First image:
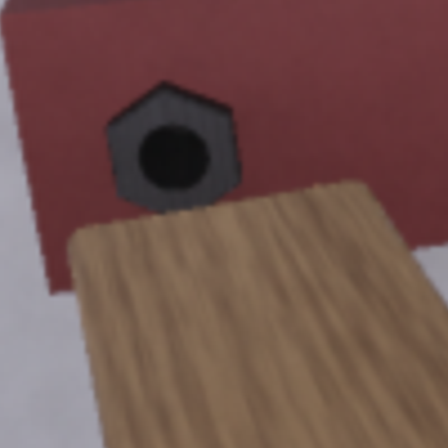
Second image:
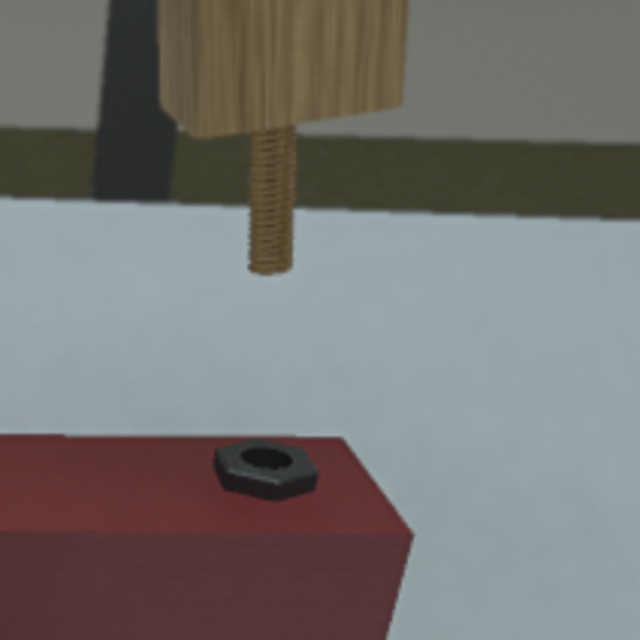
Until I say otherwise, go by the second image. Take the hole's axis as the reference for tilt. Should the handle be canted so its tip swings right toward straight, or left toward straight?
Left

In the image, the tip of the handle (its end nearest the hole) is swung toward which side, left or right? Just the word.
right

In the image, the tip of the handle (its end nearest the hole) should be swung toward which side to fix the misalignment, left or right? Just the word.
left

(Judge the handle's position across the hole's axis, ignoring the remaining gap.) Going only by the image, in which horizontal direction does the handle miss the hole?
Leftward

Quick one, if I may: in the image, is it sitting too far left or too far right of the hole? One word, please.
left

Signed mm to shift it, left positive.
-4 mm
